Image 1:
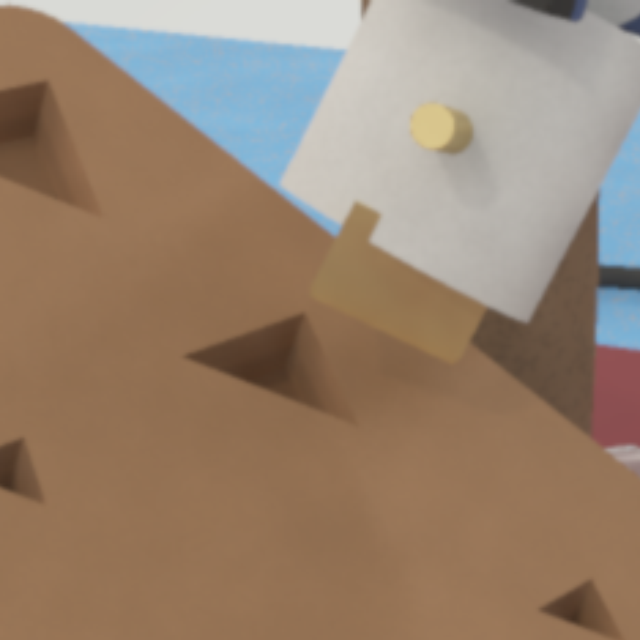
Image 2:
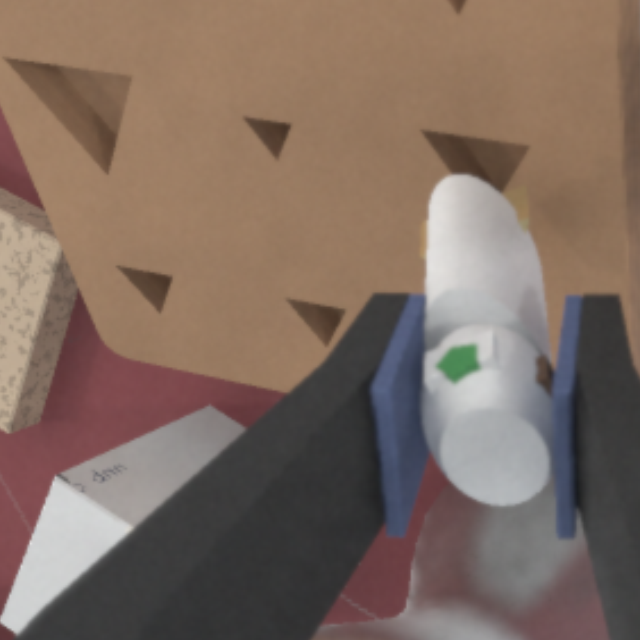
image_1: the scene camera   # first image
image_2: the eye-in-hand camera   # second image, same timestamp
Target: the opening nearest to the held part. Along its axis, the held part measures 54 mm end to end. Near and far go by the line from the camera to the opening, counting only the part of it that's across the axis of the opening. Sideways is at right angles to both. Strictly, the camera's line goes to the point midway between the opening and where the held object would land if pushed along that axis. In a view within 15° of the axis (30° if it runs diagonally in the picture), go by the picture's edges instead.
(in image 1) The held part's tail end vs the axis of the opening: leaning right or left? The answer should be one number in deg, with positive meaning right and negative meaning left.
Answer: 7
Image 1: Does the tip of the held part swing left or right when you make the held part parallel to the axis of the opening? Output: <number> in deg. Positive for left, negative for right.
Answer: -7
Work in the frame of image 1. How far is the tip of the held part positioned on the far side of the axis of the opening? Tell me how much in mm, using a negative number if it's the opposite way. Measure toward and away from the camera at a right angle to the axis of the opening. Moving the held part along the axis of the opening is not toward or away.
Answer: 0.9
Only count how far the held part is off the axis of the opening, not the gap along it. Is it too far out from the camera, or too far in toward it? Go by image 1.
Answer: Too far out from the camera, 0.9 mm.
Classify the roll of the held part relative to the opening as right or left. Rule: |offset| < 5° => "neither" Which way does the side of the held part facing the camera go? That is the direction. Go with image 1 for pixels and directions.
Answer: right
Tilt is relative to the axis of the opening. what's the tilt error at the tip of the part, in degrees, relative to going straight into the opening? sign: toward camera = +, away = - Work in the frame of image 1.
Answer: +24°
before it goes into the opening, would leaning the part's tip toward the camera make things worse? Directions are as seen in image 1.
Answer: yes
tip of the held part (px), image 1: (370, 317)
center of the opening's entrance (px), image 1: (282, 364)
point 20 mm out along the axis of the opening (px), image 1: (339, 206)
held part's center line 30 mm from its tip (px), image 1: (506, 55)
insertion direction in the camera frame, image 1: [-0.38, 0.71, 0.59]
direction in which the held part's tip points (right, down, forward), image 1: [-0.48, 0.85, 0.20]
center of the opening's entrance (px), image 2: (478, 166)
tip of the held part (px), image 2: (485, 227)
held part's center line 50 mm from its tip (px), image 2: (494, 434)
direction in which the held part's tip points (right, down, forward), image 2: [-0.12, -0.54, 0.83]
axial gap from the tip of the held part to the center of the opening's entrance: 8.7 mm
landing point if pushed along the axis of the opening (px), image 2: (505, 196)
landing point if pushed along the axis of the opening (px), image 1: (345, 383)
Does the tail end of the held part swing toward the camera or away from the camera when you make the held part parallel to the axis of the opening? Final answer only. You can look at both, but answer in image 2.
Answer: away
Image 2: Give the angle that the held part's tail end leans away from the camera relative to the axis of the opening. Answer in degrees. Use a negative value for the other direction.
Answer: -19
